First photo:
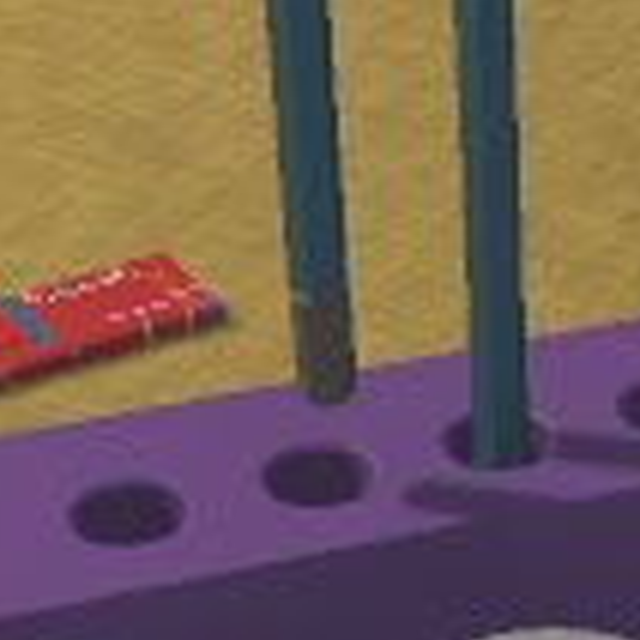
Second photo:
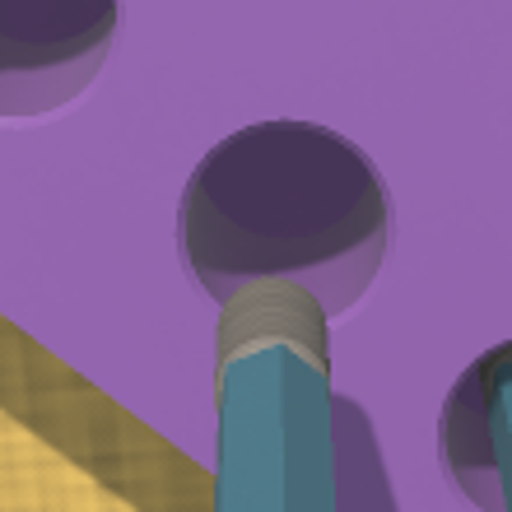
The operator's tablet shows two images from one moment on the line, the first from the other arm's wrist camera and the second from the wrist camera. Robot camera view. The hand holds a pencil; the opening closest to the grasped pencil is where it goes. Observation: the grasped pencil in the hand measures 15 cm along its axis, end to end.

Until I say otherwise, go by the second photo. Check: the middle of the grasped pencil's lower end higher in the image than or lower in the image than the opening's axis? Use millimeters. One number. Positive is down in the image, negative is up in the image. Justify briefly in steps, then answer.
Leading end at (272, 327), opening at (286, 232)
Gap along the axis ≈ 12.4 mm
Pushed straight in, it lands at (272, 274)
Its miss has a component of 42.2 px down in the image
Scale that way ≈ 14.78 px/mm
Offset = 42.2 / 14.78 = 2.9 mm
So: 2.9
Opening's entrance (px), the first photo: (320, 473)
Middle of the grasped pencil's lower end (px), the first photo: (327, 395)
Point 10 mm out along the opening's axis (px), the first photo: (314, 403)
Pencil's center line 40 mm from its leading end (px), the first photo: (303, 83)
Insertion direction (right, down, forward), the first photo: [-0.02, 0.85, 0.53]
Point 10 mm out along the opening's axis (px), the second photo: (286, 272)
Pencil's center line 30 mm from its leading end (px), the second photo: (273, 484)
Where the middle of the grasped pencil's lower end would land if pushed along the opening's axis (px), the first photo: (334, 483)
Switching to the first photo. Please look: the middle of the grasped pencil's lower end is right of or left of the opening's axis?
Right
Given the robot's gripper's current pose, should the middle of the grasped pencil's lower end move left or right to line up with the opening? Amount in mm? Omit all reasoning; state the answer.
Left, 1.6 mm
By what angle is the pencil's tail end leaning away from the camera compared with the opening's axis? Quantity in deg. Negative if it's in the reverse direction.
0
